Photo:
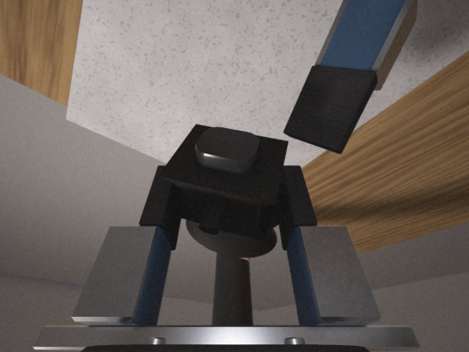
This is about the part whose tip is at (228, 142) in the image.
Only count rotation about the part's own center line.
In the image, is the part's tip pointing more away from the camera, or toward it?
Toward
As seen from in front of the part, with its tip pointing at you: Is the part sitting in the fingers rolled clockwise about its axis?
Yes
